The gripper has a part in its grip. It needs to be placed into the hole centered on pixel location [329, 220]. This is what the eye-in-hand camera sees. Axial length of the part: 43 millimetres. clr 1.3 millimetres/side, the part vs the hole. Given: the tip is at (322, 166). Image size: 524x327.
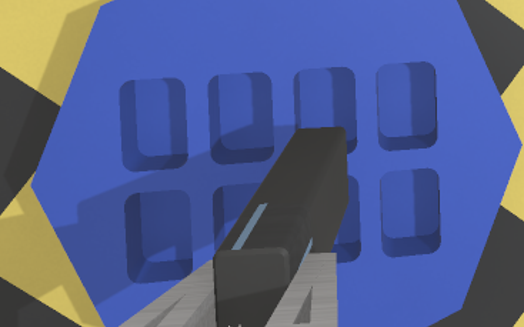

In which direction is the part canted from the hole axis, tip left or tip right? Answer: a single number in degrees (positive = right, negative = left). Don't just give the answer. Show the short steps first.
Tip at (322, 166)
30 mm back along its center line: (279, 253)
If it were straight, that would be at (299, 248)
The difference has a component of 17.4 px left
At about 6.97 px/mm, that's 17.4 / 6.97 = 2.5 mm
Its rear end leans asin(2.5 / 30) = 5° that way, so its tip points right
Answer: +5
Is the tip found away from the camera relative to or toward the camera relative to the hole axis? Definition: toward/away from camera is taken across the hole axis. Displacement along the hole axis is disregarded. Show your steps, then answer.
Tip at (322, 166), hole at (329, 220)
Gap along the axis ≈ 10.2 mm
Pushed straight in, it lands at (328, 146)
Its miss has a component of 72.4 px toward the camera
Scale that way ≈ 4.9 px/mm
Offset = 72.4 / 4.9 = 14.8 mm
Answer: toward
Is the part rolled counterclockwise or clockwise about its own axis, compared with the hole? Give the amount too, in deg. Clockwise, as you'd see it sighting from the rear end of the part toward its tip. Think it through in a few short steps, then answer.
Across its tip, its midline runs from (299, 167) to (345, 165)
Matched to the hole, that would run from (299, 167) to (345, 165)
So it's rolled about 0°
Answer: 0°
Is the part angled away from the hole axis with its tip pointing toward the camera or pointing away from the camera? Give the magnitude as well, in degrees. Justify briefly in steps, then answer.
Tip at (322, 166)
30 mm back along its center line: (279, 253)
If it were straight, that would be at (299, 248)
The difference has a component of 9.5 px away from the camera
At about 6.86 px/mm, that's 9.5 / 6.86 = 1.4 mm
Its rear end leans asin(1.4 / 30) = 3° that way, so its tip points toward the camera
Answer: toward, 3°
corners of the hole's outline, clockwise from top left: (296, 179), (358, 173), (361, 260), (300, 267)
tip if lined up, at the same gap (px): (323, 245)
